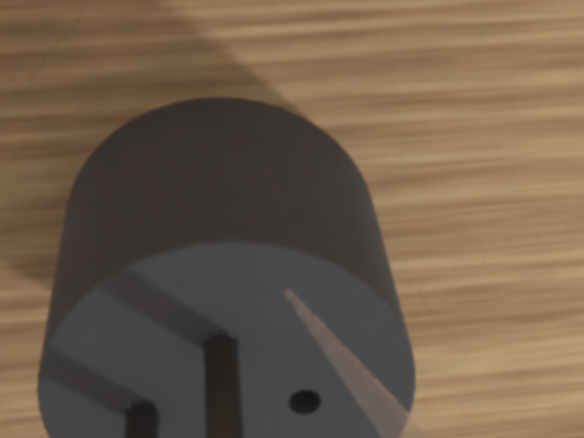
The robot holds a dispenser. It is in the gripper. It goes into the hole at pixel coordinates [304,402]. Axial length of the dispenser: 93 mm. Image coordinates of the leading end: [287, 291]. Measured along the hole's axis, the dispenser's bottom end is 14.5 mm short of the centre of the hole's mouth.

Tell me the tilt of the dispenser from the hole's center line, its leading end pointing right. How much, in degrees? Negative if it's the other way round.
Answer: -20.0

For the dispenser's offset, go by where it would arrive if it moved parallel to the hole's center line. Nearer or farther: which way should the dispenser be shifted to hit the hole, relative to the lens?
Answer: Farther

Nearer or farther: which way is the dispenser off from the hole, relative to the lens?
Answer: Nearer

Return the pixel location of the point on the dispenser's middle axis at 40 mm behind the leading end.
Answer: [396, 426]

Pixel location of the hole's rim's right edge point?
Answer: [321, 400]

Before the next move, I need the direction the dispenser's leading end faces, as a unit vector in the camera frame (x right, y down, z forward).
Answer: [-0.49, -0.55, 0.68]

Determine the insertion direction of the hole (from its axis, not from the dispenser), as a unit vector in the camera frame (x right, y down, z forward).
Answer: [-0.16, -0.62, 0.77]

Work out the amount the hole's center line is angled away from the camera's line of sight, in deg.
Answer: 41.2 degrees

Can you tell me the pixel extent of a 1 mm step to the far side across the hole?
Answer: 3.6

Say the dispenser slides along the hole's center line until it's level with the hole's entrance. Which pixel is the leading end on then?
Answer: [281, 246]
